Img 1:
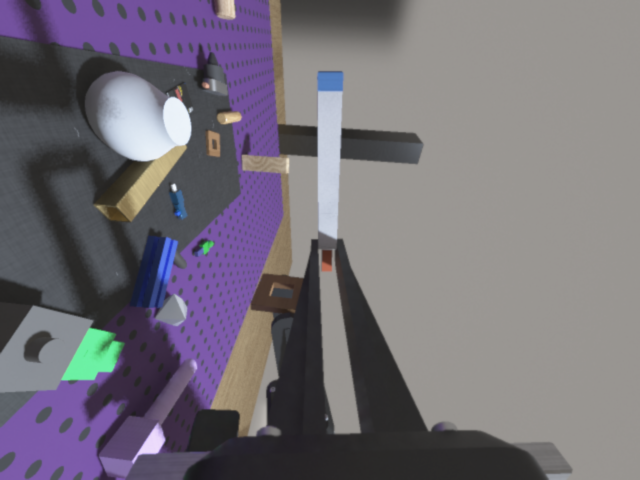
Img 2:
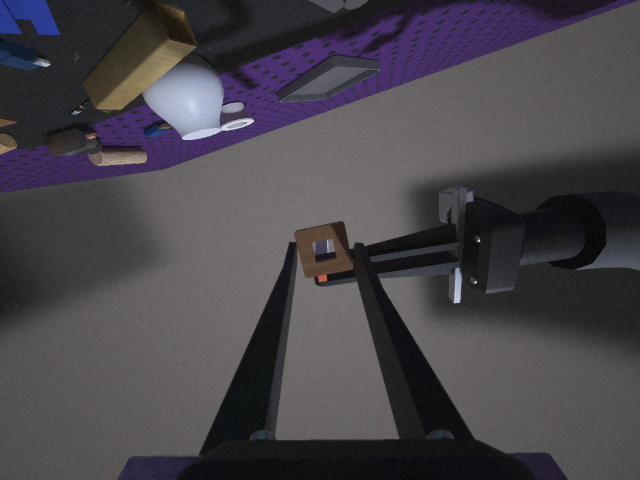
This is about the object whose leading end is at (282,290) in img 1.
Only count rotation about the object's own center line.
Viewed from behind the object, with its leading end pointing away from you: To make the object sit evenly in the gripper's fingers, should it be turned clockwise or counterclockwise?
clockwise
